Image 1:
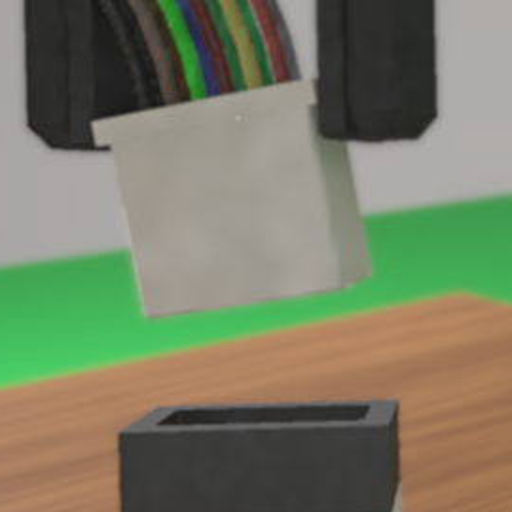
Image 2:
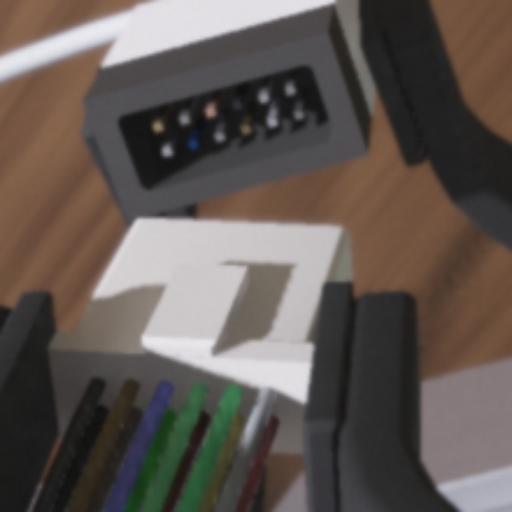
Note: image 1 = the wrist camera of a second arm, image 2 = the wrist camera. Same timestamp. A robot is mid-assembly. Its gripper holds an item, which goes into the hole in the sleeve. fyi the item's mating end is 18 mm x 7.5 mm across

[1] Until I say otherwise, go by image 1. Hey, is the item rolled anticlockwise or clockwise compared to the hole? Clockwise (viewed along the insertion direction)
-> Clockwise

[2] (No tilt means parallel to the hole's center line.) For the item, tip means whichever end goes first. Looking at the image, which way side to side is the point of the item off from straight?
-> Right

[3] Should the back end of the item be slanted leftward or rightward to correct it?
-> It should be slanted rightward.

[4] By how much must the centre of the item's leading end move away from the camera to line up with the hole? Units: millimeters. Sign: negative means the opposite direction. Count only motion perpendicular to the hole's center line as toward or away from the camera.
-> 7.1
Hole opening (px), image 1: [266, 414]
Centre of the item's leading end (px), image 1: [260, 297]
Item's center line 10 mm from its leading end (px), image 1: [237, 180]
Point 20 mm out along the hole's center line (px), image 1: [261, 192]
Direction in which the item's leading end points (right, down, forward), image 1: [0.18, 0.98, 0.05]
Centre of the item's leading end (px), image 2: [245, 259]
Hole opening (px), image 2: [226, 128]
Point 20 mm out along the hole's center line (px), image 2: [187, 244]
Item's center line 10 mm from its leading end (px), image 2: [211, 339]
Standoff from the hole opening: 11.1 mm
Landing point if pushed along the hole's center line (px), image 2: [261, 194]
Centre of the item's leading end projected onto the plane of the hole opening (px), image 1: [263, 430]

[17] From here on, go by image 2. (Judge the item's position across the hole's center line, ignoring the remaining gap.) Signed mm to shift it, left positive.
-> 4.6 mm

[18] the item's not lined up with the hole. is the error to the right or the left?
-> to the right
